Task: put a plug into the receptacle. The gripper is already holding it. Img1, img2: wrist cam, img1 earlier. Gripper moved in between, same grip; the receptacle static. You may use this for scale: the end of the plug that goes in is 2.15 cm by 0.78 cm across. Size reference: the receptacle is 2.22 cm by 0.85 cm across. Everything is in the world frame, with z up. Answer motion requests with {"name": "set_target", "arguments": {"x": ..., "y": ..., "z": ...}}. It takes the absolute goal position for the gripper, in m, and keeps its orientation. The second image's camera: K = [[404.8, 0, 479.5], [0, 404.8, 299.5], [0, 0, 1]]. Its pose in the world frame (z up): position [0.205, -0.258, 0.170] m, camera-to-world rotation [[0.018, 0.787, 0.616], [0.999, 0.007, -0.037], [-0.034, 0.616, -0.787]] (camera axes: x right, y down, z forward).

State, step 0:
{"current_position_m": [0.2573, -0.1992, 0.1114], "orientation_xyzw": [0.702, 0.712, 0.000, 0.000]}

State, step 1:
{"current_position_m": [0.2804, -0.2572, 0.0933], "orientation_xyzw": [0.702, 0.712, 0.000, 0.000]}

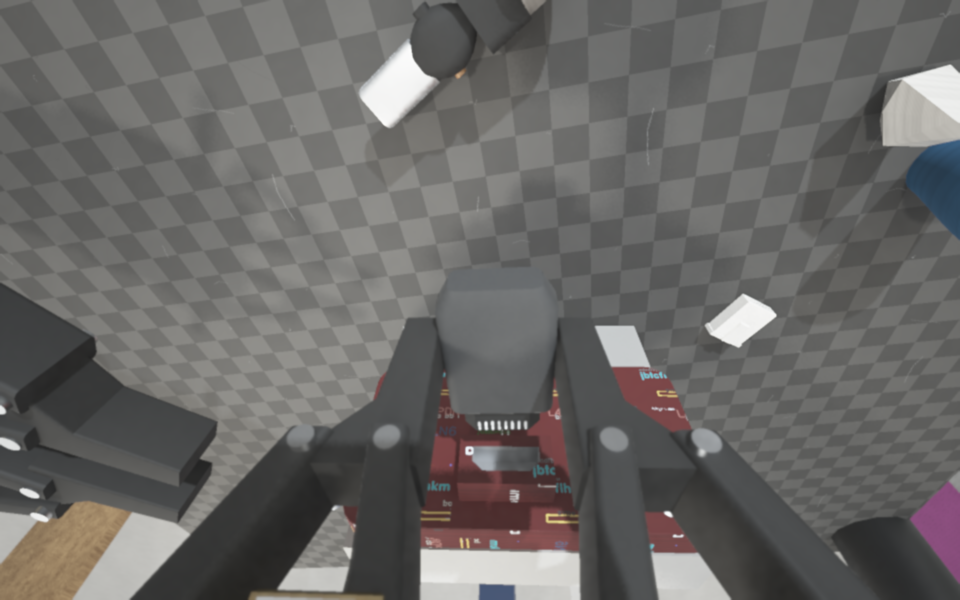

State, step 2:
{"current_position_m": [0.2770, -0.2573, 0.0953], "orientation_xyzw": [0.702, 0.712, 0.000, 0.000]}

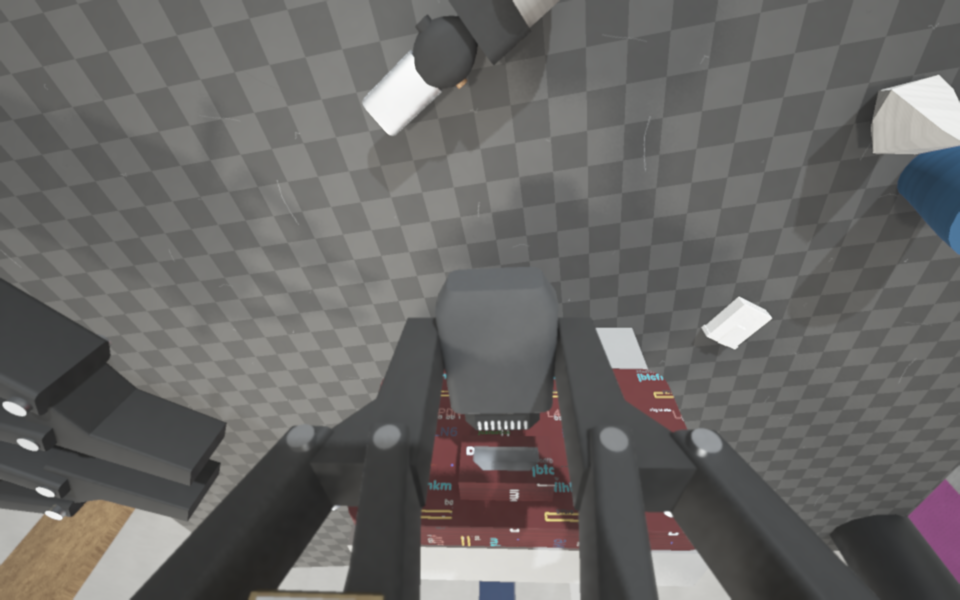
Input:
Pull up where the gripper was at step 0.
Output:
[0.2573, -0.1992, 0.1114]
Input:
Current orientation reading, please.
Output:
[0.702, 0.712, 0.000, 0.000]
